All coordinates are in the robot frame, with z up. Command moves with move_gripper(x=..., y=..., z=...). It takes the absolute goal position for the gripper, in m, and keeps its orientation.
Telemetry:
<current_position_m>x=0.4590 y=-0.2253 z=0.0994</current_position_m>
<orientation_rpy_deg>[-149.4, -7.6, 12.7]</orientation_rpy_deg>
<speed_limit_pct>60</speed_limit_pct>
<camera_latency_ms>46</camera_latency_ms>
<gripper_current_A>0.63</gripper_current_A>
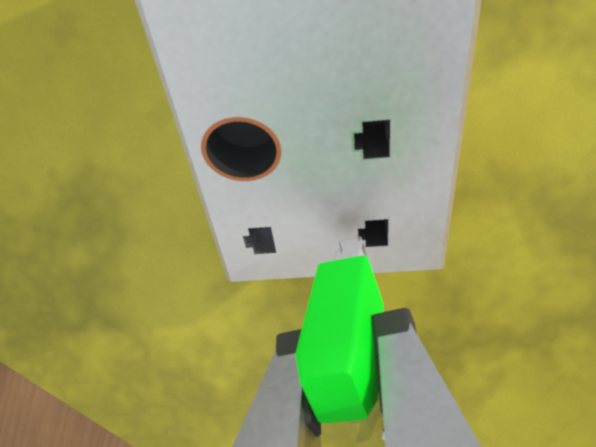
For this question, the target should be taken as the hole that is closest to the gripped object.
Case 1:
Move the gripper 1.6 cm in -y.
move_gripper(x=0.4590, y=-0.2413, z=0.0994)
